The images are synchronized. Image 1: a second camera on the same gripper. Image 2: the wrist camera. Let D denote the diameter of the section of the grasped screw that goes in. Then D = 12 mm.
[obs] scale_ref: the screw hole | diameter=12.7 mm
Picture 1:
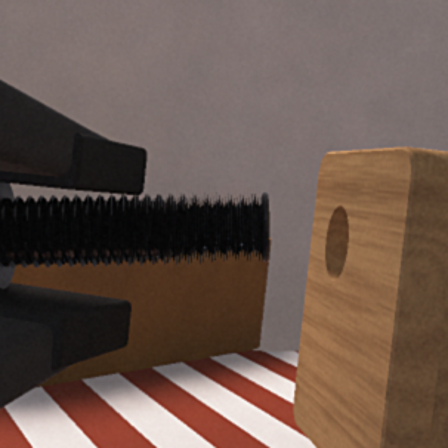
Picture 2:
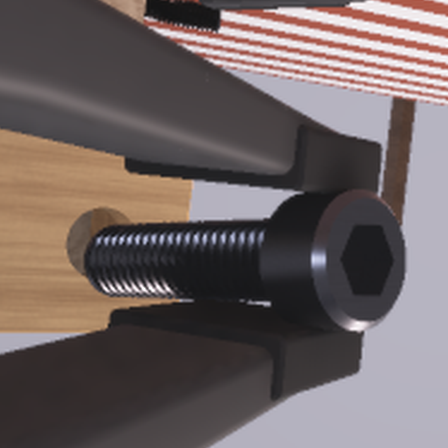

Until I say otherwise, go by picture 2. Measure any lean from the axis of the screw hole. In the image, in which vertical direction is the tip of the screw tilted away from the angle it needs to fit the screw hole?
Down

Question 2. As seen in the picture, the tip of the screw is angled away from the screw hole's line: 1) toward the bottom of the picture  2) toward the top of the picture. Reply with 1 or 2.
1

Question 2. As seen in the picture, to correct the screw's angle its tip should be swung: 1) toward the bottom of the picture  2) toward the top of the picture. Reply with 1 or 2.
2

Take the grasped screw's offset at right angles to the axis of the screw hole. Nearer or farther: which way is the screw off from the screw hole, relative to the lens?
Nearer

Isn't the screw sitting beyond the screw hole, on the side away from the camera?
No

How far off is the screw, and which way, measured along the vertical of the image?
2.3 mm toward the bottom

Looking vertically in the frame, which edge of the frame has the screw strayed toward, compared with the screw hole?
The bottom edge

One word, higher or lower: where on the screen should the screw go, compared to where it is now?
higher

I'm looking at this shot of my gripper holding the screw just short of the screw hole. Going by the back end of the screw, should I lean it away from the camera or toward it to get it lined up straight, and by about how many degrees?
Toward the camera, 8.7°

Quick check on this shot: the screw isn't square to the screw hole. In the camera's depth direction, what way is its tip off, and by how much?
Toward the camera, 8.7°
